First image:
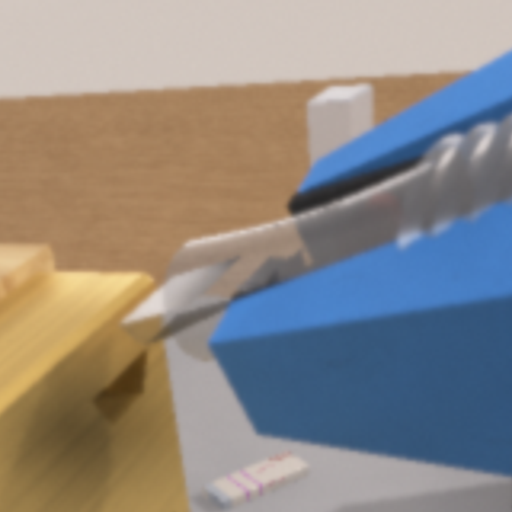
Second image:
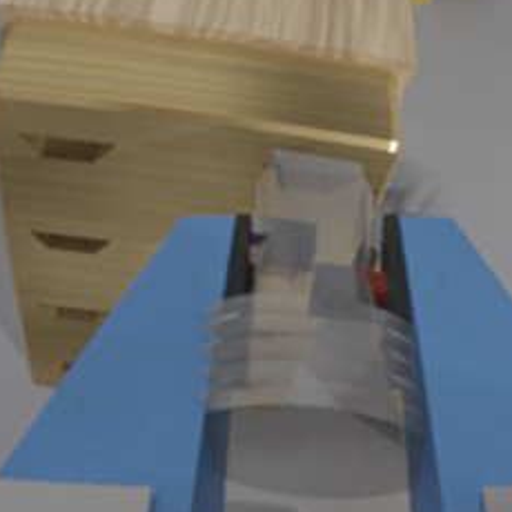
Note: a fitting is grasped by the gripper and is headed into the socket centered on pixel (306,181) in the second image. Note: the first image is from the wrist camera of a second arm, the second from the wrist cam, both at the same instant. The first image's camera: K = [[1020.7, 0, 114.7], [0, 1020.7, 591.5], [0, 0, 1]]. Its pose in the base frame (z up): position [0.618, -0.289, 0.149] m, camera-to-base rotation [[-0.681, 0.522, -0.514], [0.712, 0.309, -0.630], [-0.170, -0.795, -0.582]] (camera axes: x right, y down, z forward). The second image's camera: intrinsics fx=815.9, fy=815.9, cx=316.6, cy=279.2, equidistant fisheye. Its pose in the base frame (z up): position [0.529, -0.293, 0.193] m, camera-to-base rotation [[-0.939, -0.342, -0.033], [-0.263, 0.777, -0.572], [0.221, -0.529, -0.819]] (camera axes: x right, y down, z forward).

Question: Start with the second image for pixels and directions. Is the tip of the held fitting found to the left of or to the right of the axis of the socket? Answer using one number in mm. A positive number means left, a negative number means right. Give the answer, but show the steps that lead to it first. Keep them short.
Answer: Leading end at [315, 166], socket at [306, 181]
Gap along the axis ≈ 6.5 mm
Pushed straight in, it lands at [315, 135]
Its miss has a component of 8.4 px right
Scale that way ≈ 6.16 px/mm
Offset = 8.4 / 6.16 = 1.4 mm
=> -1.4
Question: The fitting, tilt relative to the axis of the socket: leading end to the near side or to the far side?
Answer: Far side
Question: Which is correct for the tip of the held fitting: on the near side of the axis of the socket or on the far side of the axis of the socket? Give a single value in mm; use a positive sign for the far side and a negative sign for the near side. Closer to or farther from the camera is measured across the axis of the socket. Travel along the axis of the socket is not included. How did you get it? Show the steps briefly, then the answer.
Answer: The second image: leading end at [315, 166], socket at [306, 181]
The first image: leading end at [151, 315], socket at [124, 391]
Let g be the gap along the axis, d the offset away from the second image's camera, and s the offset to the right in the second image
s ≈ 1.4 mm
In the second image it looks -2.3 mm out along the axis: 0.77 g + 0.64 d = -2.3
In the first image it looks -9.5 mm across the axis (down is positive): 0.76 d - 0.65 s = -9.5
Solving: g = 6.4 mm, d = -11.3 mm
=> -11.3
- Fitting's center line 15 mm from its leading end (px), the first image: [250, 287]
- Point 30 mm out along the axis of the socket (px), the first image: [339, 407]
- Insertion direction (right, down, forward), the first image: [-0.87, -0.16, 0.47]
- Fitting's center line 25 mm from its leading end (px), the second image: [313, 270]
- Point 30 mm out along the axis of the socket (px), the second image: [304, 338]
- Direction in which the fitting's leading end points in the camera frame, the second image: [0.01, -0.64, 0.77]
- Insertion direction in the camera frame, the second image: [0.00, -0.84, 0.54]
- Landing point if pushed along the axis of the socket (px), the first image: [106, 314]
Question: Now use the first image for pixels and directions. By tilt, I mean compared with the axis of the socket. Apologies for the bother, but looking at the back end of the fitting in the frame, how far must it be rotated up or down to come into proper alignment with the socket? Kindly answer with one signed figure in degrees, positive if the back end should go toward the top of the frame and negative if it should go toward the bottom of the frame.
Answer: -13°
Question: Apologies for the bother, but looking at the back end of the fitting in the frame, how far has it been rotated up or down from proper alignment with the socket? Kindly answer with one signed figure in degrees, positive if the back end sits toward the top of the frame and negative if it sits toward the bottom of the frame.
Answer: +13°
